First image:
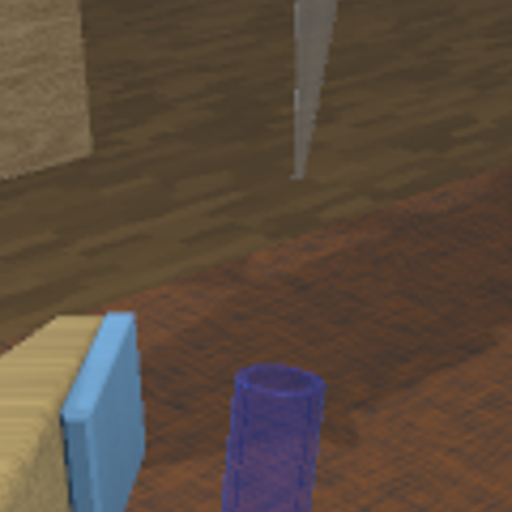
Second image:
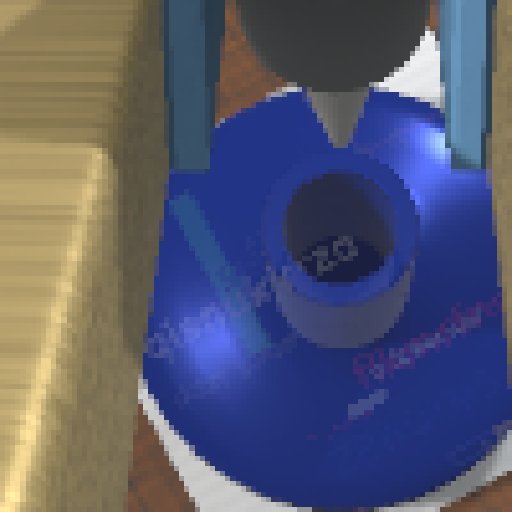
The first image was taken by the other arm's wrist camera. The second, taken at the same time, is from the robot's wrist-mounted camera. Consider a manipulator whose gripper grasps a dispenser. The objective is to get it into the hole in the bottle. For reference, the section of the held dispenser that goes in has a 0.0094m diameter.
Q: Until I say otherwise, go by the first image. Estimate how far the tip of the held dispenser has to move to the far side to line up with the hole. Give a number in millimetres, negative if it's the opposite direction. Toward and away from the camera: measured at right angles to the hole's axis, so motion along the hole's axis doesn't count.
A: 0
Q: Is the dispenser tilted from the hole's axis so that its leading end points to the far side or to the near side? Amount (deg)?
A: 0.4° to the far side
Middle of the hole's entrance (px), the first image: (281, 379)
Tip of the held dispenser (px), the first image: (298, 178)
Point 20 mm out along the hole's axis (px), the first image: (292, 285)
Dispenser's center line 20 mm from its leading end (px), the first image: (309, 77)
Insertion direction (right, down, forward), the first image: [-0.14, 0.95, 0.27]
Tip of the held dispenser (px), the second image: (340, 139)
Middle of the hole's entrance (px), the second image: (340, 227)
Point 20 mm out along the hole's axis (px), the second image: (339, 195)
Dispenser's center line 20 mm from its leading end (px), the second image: (338, 87)
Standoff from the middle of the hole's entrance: 42 mm
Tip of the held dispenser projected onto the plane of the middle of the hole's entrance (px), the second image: (342, 215)
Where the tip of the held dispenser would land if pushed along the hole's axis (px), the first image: (274, 378)
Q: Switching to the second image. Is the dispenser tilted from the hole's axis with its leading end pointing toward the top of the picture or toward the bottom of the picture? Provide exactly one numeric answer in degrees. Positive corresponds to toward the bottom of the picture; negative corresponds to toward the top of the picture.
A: +0.5
